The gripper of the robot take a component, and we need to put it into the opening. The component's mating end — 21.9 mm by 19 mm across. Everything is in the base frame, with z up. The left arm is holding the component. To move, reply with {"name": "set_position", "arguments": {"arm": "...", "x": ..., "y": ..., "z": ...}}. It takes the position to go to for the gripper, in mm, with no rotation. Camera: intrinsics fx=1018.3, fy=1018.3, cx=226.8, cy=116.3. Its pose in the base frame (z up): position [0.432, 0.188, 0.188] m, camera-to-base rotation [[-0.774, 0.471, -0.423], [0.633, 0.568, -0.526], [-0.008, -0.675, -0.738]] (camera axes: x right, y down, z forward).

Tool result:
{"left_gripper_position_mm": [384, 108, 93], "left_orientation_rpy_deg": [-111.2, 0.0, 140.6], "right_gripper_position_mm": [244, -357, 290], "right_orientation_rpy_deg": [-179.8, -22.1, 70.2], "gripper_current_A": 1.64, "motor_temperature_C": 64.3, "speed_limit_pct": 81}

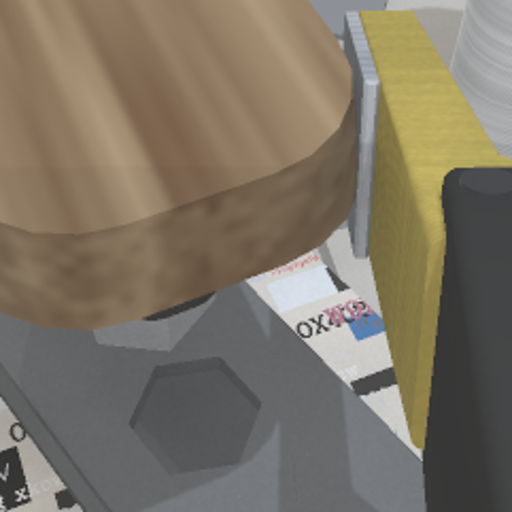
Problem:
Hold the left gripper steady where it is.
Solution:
{"name": "set_position", "arguments": {"arm": "left", "x": 384, "y": 108, "z": 93}}
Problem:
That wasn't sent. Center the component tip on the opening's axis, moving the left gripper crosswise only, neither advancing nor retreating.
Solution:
{"name": "set_position", "arguments": {"arm": "left", "x": 384, "y": 119, "z": 93}}
